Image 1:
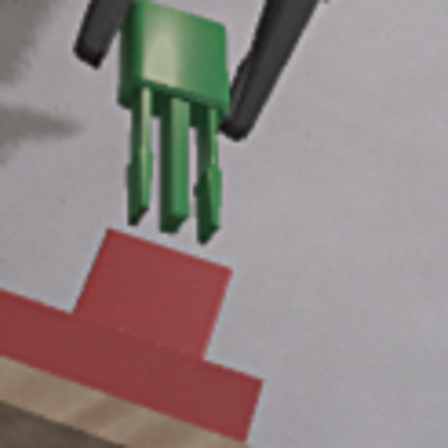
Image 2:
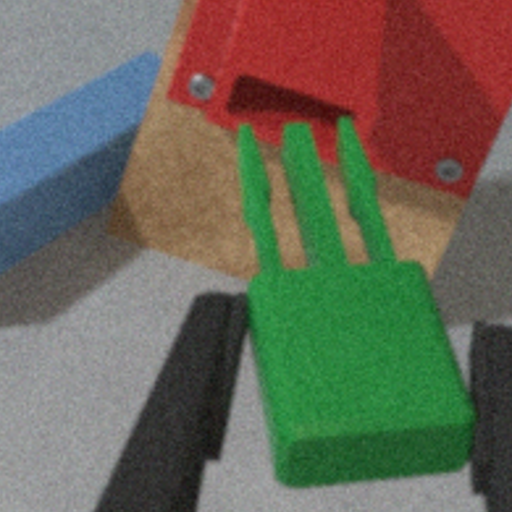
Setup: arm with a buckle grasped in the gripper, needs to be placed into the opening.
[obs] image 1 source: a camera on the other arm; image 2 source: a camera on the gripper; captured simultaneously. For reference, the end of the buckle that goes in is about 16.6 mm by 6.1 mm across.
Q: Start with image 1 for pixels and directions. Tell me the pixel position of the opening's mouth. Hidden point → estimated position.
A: (164, 267)
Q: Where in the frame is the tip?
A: (174, 225)
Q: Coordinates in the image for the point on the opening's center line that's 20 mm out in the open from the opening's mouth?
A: (195, 184)
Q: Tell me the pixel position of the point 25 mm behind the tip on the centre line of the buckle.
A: (173, 119)
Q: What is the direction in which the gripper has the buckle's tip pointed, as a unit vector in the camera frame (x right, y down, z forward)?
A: [-0.08, 0.81, -0.59]
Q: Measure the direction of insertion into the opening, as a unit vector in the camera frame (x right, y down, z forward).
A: [-0.36, 0.74, -0.56]
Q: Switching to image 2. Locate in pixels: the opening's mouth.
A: (291, 112)
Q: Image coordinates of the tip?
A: (294, 139)
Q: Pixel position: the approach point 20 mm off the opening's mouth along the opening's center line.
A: (273, 199)
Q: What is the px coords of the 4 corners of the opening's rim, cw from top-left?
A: (238, 71), (359, 112), (343, 153), (223, 113)
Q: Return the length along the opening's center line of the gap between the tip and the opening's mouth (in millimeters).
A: 8
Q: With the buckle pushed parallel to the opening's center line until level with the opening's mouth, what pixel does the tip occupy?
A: (300, 106)
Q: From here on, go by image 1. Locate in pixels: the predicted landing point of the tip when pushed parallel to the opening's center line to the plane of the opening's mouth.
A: (160, 261)
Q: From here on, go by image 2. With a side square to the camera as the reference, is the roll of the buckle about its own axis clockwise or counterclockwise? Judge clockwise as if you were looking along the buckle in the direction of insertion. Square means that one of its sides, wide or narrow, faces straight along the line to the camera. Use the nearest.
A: clockwise
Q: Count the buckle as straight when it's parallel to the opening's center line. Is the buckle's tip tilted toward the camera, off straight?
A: Yes.
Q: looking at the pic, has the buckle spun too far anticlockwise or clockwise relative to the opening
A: anticlockwise
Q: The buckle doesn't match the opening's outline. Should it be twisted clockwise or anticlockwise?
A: clockwise
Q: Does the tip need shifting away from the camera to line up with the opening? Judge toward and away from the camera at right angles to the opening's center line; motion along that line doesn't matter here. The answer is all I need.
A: yes
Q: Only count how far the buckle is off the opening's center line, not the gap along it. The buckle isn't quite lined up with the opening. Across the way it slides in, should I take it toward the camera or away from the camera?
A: away
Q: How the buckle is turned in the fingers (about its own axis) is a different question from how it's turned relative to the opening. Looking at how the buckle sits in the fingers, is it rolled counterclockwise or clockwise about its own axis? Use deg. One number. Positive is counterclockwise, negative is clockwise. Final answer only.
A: -1
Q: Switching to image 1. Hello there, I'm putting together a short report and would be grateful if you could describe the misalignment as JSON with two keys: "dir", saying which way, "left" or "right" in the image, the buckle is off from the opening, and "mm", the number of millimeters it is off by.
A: {"dir": "left", "mm": 1}
